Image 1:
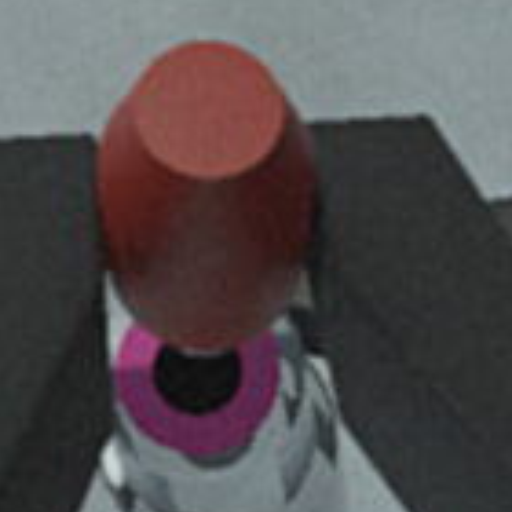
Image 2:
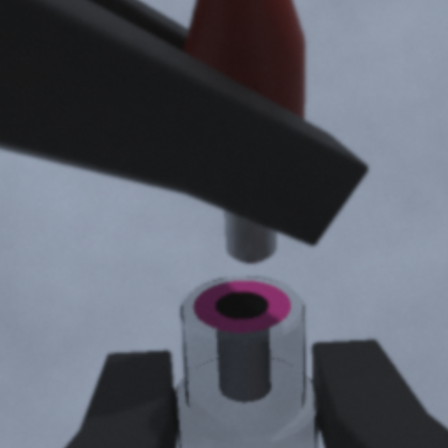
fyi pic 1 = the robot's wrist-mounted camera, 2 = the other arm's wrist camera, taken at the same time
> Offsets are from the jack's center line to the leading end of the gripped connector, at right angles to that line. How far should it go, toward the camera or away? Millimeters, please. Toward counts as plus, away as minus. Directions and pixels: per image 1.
+0.7 mm
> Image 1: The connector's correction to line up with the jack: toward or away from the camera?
Toward
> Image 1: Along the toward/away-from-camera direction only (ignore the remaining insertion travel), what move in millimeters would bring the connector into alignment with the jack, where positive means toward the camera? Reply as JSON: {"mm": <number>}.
{"mm": 0.7}
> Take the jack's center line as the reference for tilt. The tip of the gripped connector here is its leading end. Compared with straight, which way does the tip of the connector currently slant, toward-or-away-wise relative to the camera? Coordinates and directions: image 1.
Away from the camera
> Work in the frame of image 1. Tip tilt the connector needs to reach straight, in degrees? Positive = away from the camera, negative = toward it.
-4°
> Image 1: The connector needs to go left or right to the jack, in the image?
Left
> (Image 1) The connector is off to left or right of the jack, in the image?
Right
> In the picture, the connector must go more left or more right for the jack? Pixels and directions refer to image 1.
More left
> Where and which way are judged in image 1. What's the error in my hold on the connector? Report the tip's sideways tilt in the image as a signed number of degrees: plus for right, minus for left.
-5°
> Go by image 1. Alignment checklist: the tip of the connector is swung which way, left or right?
left
